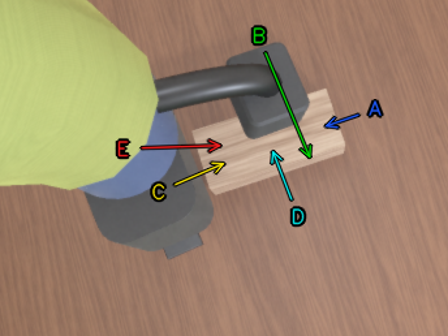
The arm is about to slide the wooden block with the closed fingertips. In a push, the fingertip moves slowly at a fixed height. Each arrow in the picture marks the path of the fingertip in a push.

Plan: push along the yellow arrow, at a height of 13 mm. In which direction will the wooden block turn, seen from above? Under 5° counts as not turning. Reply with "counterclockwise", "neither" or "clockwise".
neither
